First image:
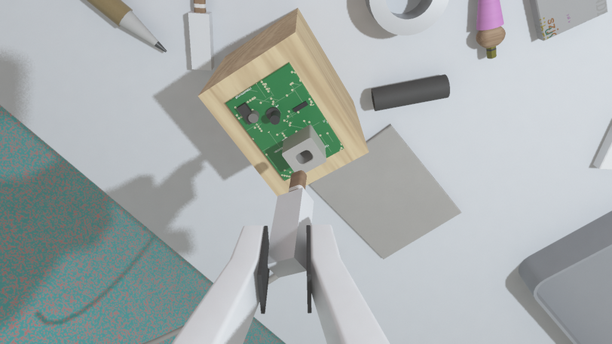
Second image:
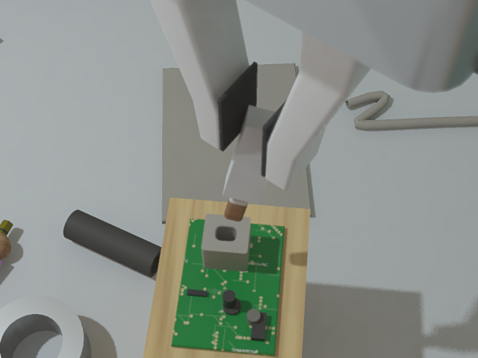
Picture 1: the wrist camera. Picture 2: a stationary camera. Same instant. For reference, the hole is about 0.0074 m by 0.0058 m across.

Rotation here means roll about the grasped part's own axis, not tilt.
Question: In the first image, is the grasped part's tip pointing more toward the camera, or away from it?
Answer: Away
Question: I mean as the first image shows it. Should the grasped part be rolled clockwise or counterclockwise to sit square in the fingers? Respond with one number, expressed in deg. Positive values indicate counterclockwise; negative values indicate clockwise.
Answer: -29
